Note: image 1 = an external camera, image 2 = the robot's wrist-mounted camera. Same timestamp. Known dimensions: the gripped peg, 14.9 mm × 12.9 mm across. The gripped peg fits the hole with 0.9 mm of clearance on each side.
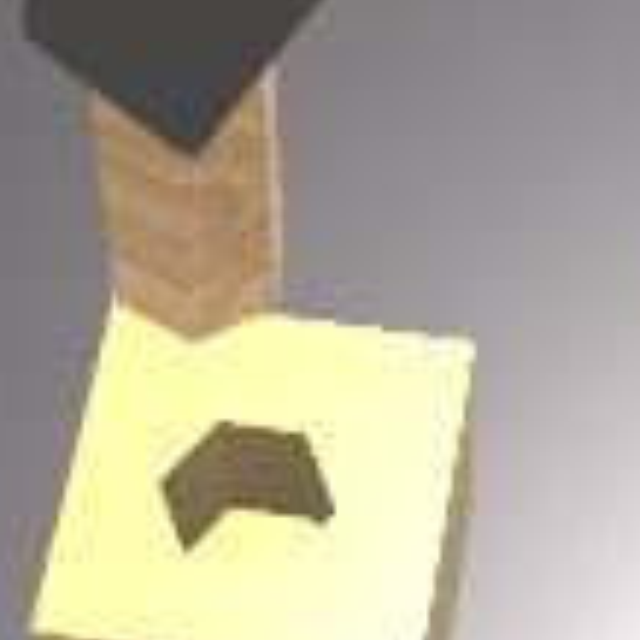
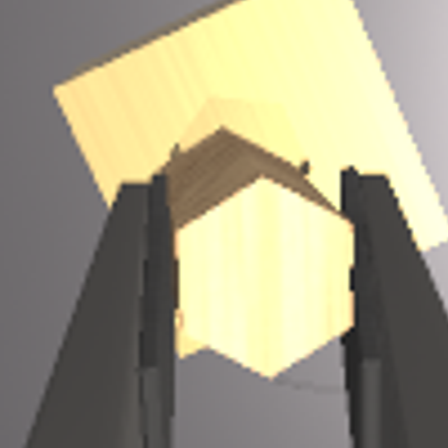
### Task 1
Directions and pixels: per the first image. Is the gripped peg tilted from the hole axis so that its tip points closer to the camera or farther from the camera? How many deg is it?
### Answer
5° closer
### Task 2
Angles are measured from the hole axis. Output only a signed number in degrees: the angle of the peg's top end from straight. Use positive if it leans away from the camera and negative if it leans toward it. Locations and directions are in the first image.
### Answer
5
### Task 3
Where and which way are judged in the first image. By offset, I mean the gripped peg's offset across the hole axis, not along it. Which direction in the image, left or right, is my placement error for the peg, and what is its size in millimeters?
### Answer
Left, 1.4 mm
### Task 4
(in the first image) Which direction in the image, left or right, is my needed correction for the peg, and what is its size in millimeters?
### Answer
Right, 1.4 mm
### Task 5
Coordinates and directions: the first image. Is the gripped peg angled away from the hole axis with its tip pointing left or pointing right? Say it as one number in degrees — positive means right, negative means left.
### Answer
-2
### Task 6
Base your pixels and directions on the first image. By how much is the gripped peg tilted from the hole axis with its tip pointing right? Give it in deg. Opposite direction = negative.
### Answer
-2
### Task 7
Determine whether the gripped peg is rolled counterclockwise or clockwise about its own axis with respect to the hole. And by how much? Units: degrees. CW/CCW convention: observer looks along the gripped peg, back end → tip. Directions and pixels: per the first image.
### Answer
23° clockwise
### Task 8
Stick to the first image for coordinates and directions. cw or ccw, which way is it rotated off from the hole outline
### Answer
cw
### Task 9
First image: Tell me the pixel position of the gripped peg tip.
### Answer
(200, 268)
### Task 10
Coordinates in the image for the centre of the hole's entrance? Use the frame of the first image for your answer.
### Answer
(247, 496)
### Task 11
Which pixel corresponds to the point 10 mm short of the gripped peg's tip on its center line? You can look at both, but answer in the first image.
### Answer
(193, 192)
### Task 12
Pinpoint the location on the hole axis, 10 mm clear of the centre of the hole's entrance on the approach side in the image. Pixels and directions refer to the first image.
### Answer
(240, 445)
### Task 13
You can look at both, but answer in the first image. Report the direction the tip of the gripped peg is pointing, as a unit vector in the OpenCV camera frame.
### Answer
[0.04, 0.63, 0.77]
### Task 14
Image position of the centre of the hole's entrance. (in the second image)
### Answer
(239, 162)
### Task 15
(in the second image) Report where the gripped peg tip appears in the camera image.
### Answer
(225, 203)
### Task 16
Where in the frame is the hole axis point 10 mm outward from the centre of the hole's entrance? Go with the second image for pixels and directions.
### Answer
(238, 174)
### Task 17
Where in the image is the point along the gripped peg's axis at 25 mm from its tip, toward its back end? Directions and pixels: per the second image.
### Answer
(242, 235)
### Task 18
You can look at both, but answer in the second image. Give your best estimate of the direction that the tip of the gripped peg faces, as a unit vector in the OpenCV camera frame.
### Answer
[-0.06, -0.23, 0.97]
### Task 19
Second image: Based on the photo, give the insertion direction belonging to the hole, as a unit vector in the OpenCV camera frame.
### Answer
[0.03, -0.26, 0.96]
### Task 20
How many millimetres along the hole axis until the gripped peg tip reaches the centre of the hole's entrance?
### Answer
40.1 mm
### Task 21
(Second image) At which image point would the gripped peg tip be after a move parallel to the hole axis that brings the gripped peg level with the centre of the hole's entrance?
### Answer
(234, 152)
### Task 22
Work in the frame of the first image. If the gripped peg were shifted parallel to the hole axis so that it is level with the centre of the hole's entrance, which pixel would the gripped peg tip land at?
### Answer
(232, 495)
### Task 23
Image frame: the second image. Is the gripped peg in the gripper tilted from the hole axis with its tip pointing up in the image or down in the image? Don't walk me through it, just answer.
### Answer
down
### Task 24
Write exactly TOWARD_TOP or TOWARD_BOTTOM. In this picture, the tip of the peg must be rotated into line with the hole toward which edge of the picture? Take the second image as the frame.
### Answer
TOWARD_TOP
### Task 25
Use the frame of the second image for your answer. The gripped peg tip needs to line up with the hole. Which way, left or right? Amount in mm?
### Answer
0.7 mm right
